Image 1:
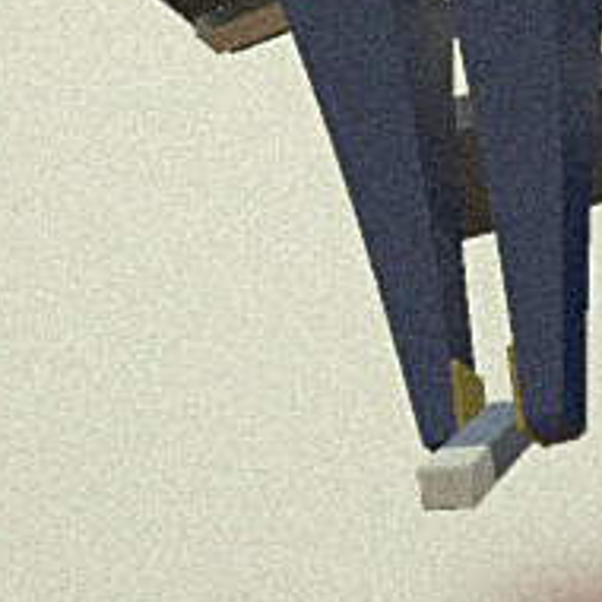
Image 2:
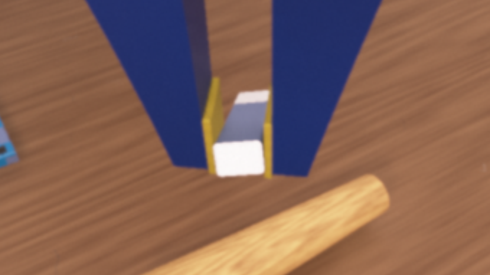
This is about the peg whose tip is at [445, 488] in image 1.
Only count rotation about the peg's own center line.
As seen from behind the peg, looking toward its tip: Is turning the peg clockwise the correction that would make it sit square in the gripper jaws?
Yes
